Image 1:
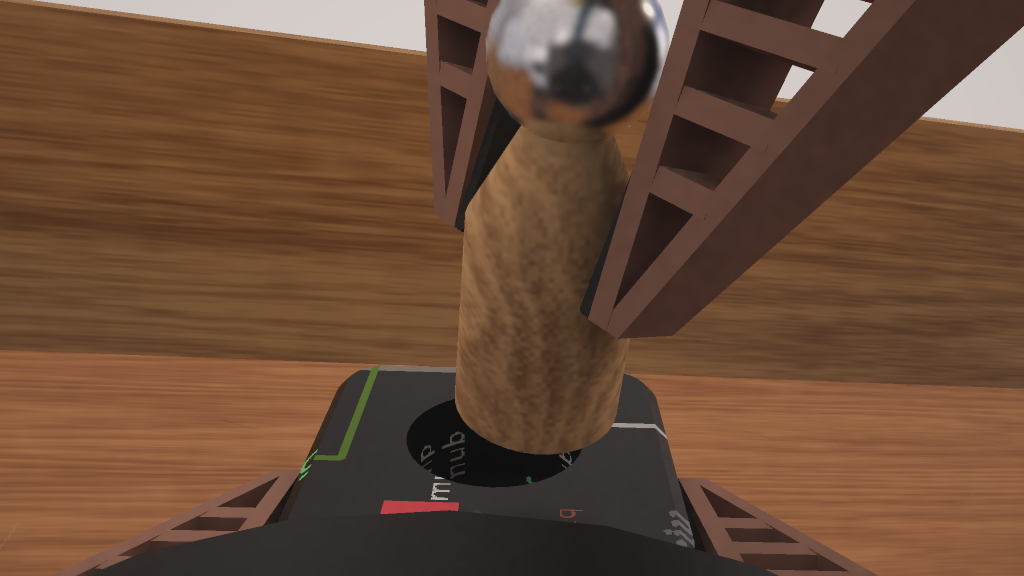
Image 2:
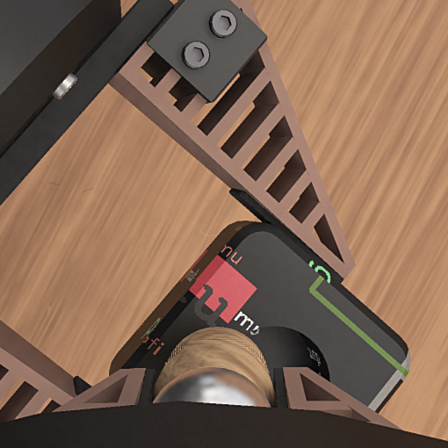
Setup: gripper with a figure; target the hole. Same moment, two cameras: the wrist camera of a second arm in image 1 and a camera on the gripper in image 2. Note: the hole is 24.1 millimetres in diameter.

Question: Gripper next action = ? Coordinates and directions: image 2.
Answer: Tilt the figure's tail end 10 degrees to the right and 3 degrees toward the bottom of the picture, pivoting on its leading end. Shift the figure 13.5 mm to the right and 4.9 mm toward the bottom of the picture. Then guide it straight in.
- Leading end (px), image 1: (535, 402)
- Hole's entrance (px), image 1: (495, 436)
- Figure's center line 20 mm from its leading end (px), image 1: (553, 252)
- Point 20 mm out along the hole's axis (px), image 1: (496, 300)
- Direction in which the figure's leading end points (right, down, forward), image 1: [-0.08, 0.85, 0.51]
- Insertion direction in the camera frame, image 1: [-0.02, 0.93, 0.37]
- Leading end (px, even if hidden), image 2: (216, 378)
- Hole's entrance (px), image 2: (273, 385)
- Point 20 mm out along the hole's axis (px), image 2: (298, 412)
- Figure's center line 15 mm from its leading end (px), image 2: (214, 394)
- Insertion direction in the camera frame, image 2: [-0.19, 0.01, 0.98]
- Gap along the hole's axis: 12.8 mm
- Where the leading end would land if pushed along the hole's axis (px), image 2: (206, 364)
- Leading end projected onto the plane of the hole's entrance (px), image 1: (532, 494)
